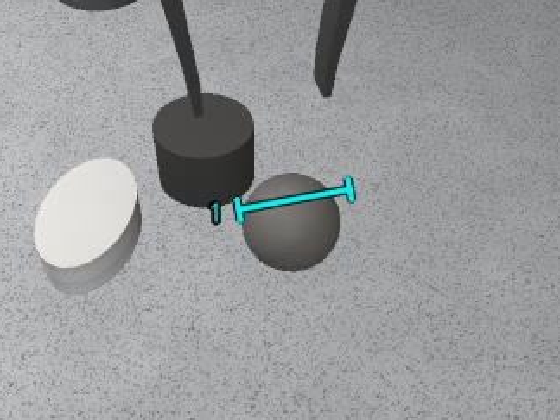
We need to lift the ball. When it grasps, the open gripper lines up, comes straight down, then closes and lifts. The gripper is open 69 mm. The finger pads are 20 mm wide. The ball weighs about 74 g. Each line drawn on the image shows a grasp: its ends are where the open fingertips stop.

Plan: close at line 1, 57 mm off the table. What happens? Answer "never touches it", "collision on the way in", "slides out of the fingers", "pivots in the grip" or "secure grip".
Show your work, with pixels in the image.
Open fingertips: (238, 209) and (349, 189)
Way in: clear.
The fingers overlap it by 5 mm from their tips.
They meet a corner or a slope.
That's too steep for friction to hold.
Answer: slides out of the fingers
